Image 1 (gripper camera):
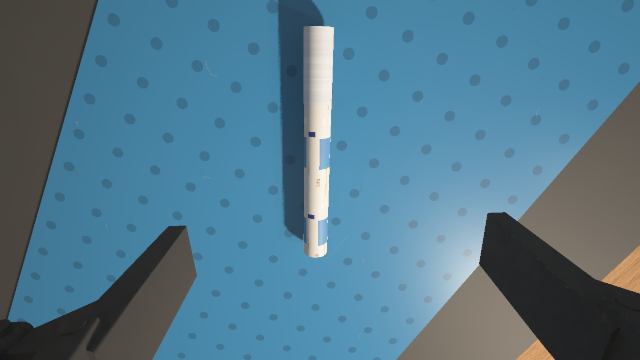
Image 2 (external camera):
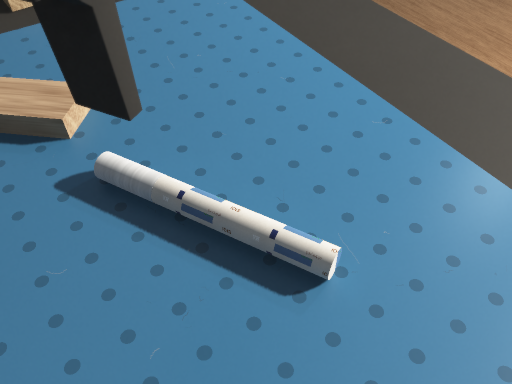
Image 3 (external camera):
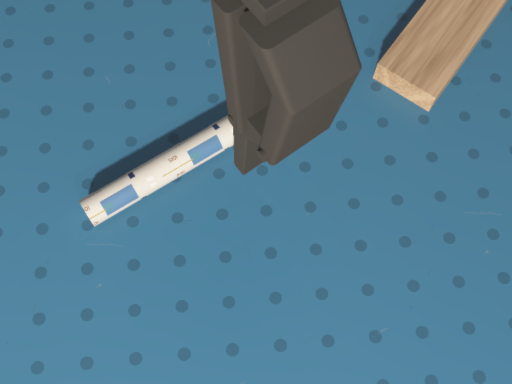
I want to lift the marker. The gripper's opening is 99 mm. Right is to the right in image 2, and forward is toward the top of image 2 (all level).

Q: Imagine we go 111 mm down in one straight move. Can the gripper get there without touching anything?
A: No
